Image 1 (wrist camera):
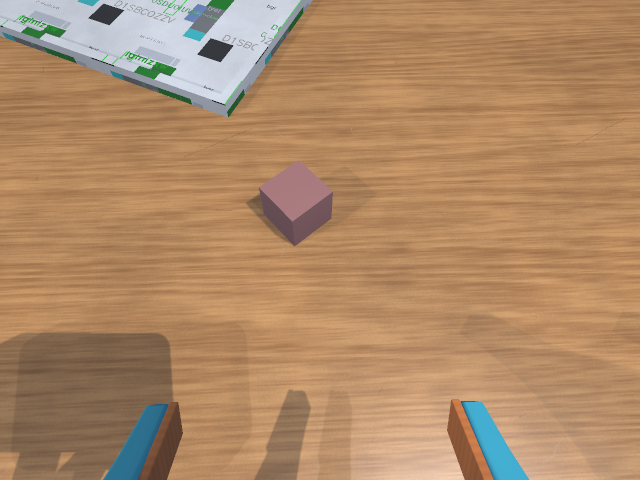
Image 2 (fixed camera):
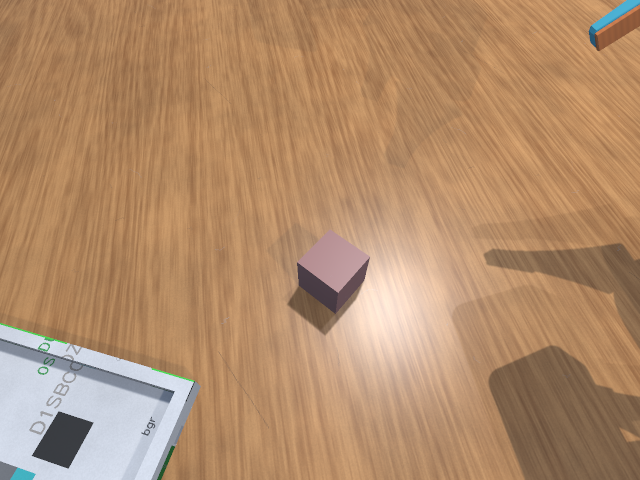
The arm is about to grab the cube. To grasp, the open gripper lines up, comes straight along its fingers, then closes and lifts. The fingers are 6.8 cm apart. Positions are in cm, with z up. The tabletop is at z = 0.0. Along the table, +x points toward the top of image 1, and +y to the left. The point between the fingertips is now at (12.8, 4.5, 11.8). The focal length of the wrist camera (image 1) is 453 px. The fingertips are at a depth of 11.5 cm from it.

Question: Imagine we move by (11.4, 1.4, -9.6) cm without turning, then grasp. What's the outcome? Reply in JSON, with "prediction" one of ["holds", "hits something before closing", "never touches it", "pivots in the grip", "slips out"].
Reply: {"prediction": "slips out"}

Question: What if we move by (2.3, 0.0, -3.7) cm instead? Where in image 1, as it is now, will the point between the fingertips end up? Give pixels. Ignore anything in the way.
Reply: (315, 359)

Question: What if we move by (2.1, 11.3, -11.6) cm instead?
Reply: (89, 399)
